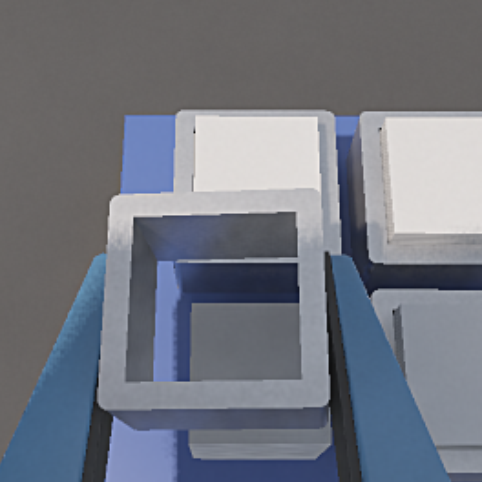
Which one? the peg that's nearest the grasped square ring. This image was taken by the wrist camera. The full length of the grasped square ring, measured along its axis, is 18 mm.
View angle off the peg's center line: 11°
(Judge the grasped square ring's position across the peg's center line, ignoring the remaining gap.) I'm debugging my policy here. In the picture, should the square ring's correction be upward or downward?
Downward
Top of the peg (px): x=259, y=371
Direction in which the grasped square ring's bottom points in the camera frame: [0.10, 0.41, 0.91]
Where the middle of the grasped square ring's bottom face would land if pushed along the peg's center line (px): x=227, y=340
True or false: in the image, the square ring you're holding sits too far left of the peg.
True
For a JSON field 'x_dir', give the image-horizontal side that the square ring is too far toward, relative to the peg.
left
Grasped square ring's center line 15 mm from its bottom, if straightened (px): x=228, y=302
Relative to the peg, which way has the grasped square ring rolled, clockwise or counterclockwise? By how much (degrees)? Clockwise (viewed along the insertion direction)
0°
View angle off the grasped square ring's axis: 15°
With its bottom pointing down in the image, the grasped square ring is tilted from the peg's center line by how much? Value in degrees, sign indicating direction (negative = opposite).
1
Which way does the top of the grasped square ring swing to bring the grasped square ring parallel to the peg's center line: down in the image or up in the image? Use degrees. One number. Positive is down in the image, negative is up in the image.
1
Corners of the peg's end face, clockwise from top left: x=191, y=303, x=325, y=303, x=331, y=443, x=188, y=443
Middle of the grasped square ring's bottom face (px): x=227, y=329
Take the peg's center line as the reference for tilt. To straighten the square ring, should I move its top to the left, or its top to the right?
Top to the right
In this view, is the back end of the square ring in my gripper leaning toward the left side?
Yes
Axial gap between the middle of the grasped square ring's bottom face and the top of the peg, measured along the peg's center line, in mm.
Can't tell exactly when looking along the axis: roughly 0 to 9 mm. A side view would settle it.
